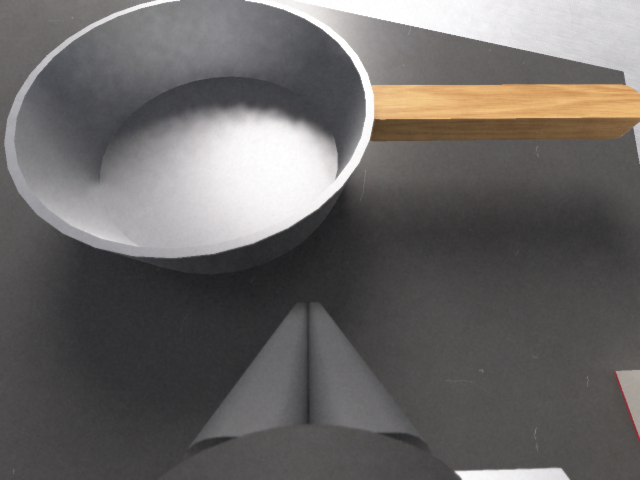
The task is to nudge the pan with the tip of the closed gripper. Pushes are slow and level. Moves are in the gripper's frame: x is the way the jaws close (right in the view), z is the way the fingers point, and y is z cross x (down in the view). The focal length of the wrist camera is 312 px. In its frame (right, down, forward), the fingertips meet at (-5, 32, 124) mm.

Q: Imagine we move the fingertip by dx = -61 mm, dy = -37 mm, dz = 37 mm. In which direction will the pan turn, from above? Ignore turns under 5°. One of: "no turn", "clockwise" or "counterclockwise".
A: clockwise

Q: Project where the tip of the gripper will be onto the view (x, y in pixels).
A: (175, 206)

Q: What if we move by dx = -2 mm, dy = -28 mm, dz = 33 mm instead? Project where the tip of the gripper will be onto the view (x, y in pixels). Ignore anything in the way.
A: (304, 227)

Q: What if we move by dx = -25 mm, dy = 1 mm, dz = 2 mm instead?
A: (245, 320)
